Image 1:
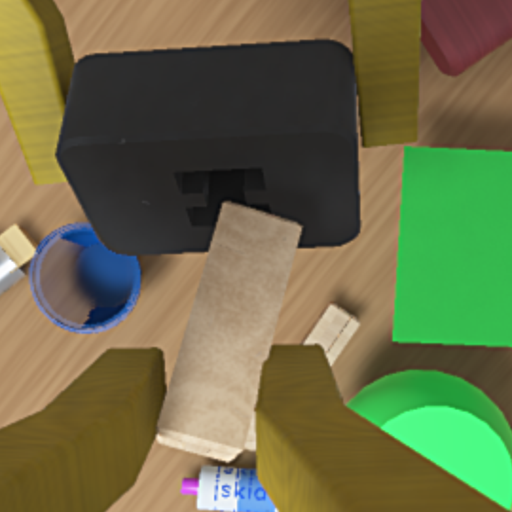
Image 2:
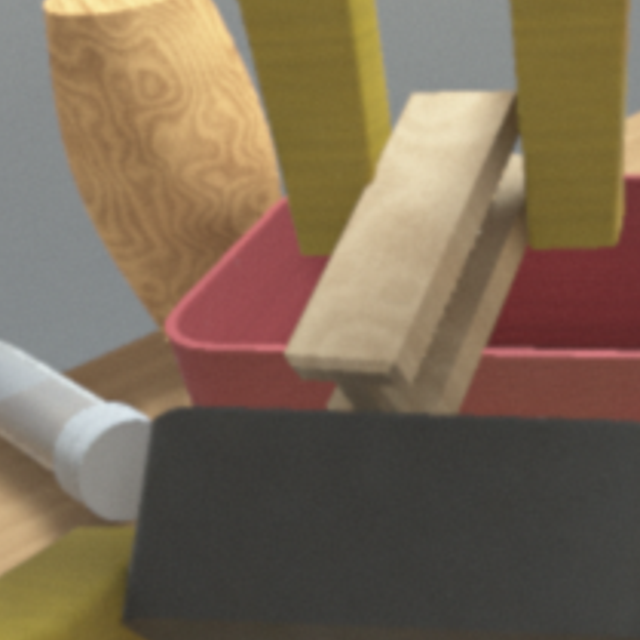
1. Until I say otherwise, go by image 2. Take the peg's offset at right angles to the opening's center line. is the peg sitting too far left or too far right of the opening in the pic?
too far left
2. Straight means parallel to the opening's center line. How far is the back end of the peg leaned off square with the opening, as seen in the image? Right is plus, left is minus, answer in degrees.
16°
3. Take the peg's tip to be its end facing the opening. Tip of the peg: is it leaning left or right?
Left.
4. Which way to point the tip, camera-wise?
Away from the camera.
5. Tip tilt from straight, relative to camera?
8° toward the camera.
